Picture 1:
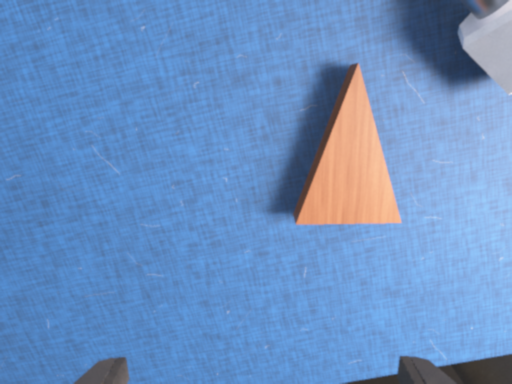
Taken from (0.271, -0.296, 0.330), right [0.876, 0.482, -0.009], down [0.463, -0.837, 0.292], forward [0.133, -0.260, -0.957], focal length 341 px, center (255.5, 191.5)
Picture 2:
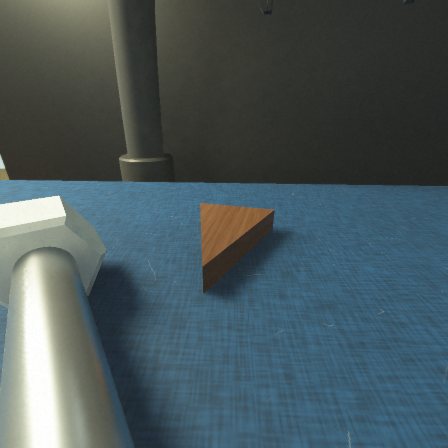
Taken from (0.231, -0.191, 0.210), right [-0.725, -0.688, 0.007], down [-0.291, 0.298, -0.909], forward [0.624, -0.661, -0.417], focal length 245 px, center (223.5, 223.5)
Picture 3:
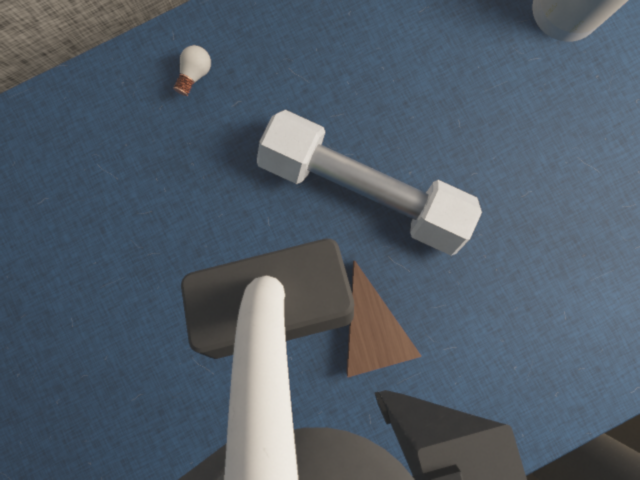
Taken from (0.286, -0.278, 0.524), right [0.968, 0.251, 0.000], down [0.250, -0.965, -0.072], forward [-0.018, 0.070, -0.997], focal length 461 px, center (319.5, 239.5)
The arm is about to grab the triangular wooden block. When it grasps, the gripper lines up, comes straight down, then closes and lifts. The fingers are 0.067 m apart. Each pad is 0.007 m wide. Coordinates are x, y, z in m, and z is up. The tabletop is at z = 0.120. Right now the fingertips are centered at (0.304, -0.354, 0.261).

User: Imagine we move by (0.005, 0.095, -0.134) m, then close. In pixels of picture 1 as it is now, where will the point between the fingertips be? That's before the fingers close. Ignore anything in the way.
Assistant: (351, 61)

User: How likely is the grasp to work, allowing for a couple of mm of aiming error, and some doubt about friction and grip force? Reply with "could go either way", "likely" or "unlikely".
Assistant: could go either way

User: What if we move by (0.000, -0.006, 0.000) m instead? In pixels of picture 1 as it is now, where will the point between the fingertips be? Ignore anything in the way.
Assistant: (248, 383)

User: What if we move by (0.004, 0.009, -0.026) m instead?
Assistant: (285, 286)

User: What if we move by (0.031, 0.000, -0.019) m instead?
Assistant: (347, 357)

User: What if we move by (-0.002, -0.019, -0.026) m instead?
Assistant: (228, 343)

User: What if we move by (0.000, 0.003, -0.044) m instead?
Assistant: (265, 267)
